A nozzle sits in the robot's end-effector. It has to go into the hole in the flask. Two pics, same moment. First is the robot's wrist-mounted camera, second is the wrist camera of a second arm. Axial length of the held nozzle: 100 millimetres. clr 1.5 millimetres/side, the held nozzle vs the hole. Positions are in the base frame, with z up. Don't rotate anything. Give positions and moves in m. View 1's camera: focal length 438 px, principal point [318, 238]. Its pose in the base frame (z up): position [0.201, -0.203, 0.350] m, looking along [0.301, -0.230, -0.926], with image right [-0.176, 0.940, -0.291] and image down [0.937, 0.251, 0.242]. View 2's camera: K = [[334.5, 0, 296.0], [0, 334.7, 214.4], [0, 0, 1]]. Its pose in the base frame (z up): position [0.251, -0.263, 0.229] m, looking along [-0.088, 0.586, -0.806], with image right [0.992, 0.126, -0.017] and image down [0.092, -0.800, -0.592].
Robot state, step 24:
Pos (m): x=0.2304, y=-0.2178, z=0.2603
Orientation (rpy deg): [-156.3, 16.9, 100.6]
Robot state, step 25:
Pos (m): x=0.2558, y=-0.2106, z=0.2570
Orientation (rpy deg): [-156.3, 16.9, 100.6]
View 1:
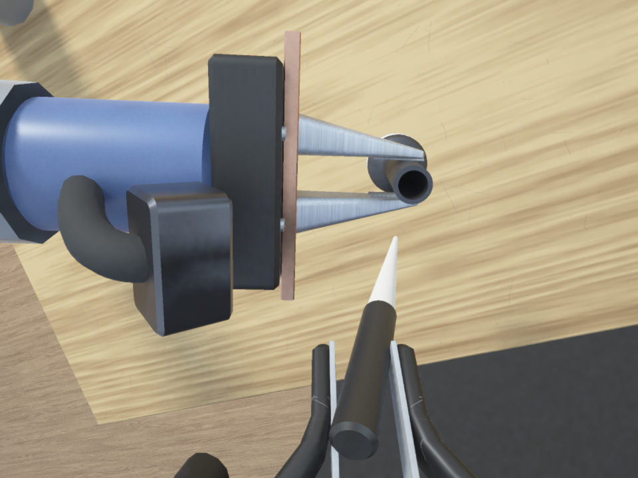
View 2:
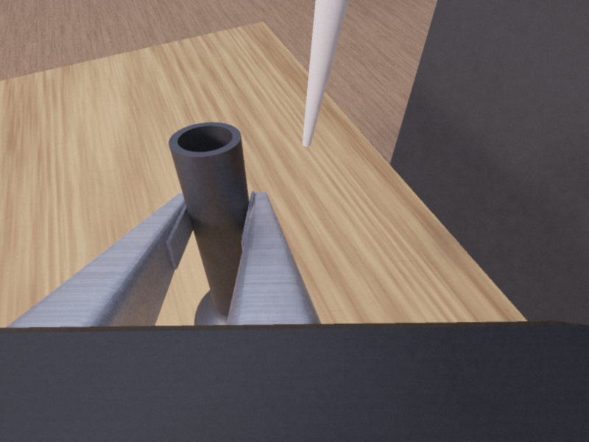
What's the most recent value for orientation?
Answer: [-156.3, 16.9, 100.6]
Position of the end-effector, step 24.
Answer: x=0.2304, y=-0.2178, z=0.2603
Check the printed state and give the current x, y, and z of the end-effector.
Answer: x=0.2558, y=-0.2106, z=0.2570
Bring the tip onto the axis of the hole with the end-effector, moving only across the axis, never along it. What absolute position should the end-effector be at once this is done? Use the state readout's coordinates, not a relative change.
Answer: x=0.2347, y=-0.2088, z=0.2563
